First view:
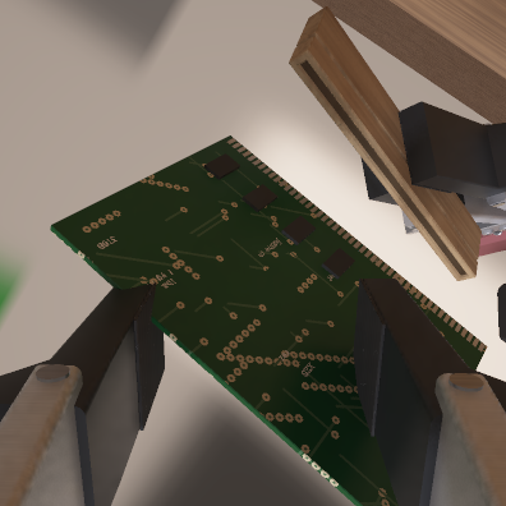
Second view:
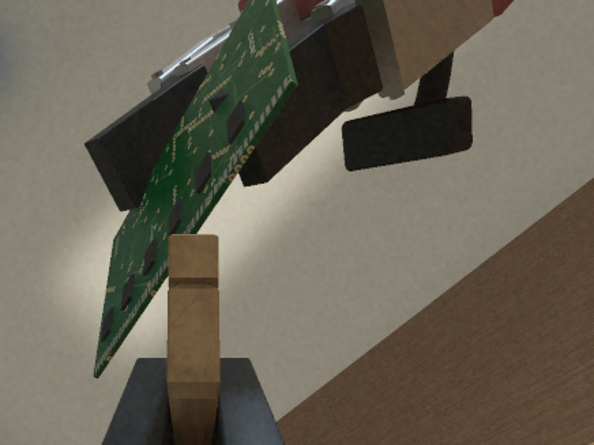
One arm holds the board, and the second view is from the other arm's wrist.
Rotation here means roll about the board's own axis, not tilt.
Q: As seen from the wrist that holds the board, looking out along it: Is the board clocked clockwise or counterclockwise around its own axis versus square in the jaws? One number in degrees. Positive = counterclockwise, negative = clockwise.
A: -26.9

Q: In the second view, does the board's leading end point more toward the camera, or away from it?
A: Toward

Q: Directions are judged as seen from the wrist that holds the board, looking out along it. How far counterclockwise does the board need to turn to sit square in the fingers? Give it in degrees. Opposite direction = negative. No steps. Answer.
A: 26.9

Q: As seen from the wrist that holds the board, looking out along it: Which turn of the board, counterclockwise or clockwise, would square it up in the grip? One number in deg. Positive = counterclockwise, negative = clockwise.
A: 26.9

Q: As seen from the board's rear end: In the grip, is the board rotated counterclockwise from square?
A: No
